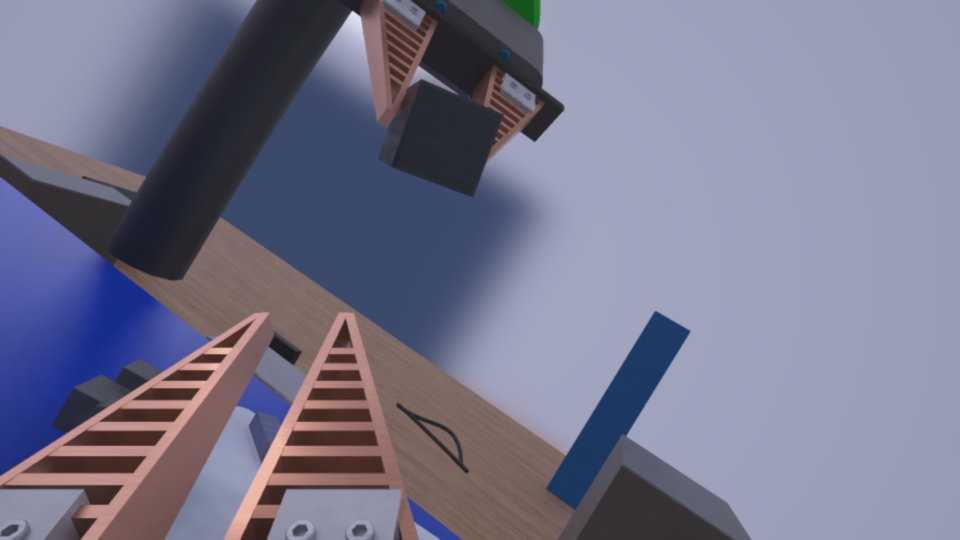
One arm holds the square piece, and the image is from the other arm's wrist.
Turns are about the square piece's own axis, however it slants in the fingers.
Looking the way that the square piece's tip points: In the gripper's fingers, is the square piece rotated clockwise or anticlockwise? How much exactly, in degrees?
12° clockwise
